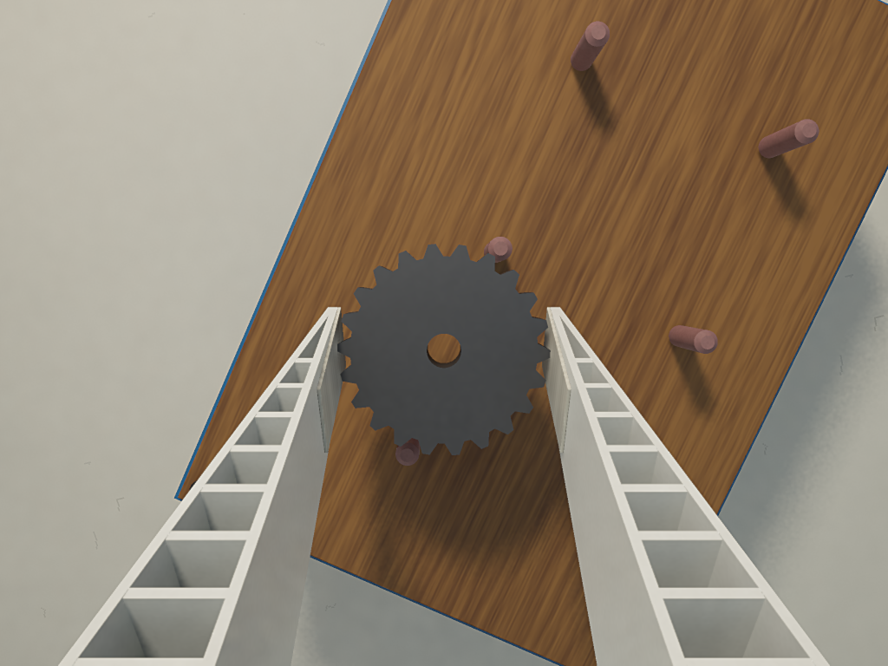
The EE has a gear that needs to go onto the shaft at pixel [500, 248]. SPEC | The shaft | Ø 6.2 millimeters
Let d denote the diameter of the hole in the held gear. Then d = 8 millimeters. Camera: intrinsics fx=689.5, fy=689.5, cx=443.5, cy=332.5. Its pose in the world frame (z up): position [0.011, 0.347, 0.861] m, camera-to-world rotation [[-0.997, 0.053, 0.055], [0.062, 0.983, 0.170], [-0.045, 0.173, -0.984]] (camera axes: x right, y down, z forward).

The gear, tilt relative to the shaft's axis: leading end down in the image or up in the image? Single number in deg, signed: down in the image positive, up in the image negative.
0
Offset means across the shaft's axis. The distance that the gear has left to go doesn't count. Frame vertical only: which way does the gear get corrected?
Toward the top
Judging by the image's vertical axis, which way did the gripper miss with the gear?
Down
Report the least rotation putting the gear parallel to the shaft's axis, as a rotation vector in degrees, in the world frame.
[0, 0, 0]
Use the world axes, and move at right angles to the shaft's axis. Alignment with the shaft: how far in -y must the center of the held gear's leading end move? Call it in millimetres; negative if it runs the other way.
23.4
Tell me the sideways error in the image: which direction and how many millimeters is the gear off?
Left, 14.6 mm
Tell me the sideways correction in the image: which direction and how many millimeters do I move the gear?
Right, 14.6 mm
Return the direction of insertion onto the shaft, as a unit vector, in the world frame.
[0.05, 0.10, -0.99]
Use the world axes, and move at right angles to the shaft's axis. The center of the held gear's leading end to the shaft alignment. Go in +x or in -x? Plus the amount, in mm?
-x, 15.9 mm
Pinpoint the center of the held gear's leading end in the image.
(443, 346)
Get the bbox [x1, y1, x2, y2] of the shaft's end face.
[493, 241, 507, 255]
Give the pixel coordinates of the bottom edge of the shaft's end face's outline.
(500, 255)
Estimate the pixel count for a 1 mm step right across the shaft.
3.9
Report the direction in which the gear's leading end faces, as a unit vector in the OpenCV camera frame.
[0.00, -0.07, 1.00]
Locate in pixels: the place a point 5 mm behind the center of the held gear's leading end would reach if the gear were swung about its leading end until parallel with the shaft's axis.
(443, 348)
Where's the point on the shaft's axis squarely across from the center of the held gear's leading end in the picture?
(504, 246)
